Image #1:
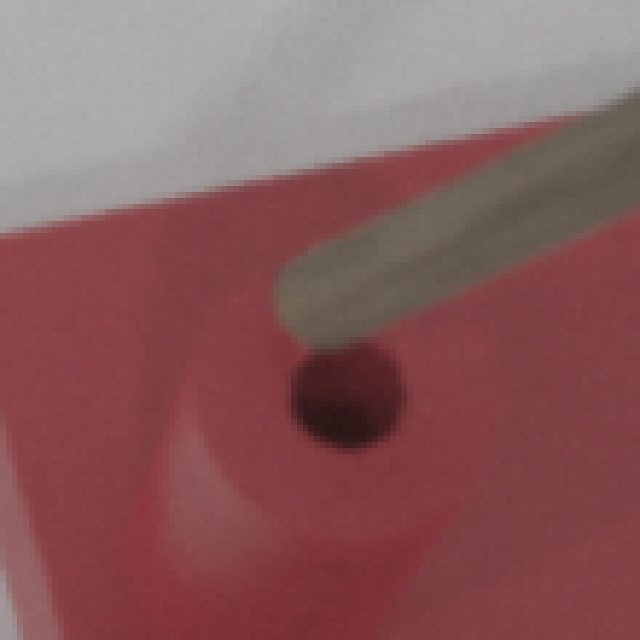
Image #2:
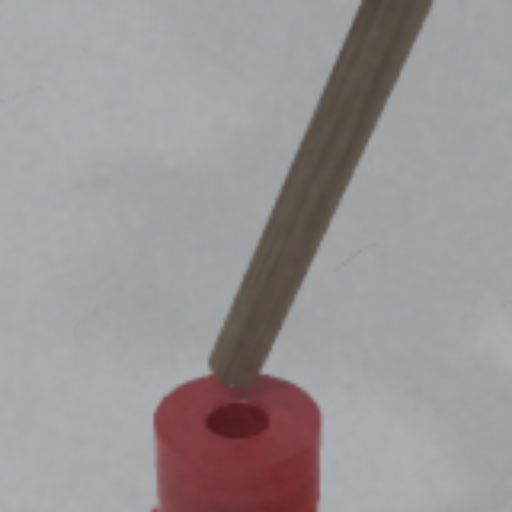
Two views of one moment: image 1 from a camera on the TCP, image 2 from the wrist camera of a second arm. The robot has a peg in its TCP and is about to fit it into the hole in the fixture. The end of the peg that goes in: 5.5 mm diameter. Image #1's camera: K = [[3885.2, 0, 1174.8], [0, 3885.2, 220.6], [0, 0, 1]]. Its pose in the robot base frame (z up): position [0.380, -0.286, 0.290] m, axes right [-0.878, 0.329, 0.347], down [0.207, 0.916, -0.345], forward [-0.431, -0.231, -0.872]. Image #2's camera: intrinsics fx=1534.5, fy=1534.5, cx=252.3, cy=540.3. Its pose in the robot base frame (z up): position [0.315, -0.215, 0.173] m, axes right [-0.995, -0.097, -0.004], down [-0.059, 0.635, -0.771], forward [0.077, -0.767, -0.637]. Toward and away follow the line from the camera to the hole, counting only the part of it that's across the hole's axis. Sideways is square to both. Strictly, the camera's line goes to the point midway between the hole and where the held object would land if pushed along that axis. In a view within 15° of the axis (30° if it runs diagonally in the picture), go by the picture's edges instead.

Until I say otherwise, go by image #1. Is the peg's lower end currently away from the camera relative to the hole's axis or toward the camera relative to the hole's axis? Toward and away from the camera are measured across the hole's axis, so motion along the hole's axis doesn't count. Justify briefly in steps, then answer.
Image #1: lower end at [312, 305], hole at [349, 392]
Image #2: lower end at [231, 373], hole at [237, 418]
Let g be the gap along the axis, d the offset away from image #1's camera, and s the offset to the right in image #1
s ≈ -3.9 mm
In image #1 it looks 3.3 mm out along the axis: 0.34 g + 0.94 d + 0.02 s = 3.3
In image #2 it looks 4.6 mm out along the axis: 0.82 g + 0.39 d - 0.42 s = 4.6
Solving: g = 2.3 mm, d = 2.8 mm
Final answer: away
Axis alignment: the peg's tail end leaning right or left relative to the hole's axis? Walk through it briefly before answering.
Lower end at [312, 305]
30 mm back along its center line: [619, 158]
If it were straight, that would be at [406, 103]
The difference has a component of 216.0 px right
At about 20.63 px/mm, that's 216.0 / 20.63 = 10.5 mm
Its tail end leans asin(10.5 / 30) = 20° that way, so its lower end points left
Final answer: right
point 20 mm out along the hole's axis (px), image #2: [235, 242]
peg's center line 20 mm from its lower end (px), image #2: [296, 227]
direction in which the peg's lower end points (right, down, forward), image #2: [-0.32, 0.61, 0.73]
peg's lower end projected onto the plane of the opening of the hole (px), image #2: [231, 391]
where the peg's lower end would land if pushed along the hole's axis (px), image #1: [305, 319]
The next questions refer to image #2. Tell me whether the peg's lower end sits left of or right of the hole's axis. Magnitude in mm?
0.6 mm left
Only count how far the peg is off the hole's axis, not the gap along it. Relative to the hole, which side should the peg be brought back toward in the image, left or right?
Right
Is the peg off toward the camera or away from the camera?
away from the camera
